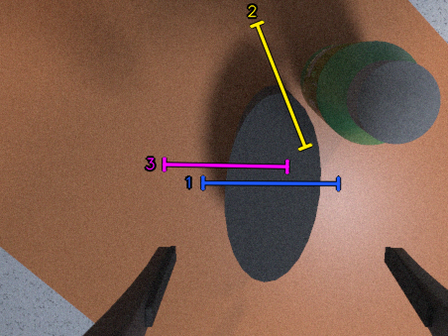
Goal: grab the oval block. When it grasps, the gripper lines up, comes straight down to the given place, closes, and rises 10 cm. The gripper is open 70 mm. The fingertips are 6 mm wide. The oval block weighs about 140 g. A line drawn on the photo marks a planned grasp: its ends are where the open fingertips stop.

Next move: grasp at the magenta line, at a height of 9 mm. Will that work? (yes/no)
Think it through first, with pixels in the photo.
Open fingertips: (164, 164) and (287, 166)
Way in: a finger hits the oval block at (296, 193).
Answer: no
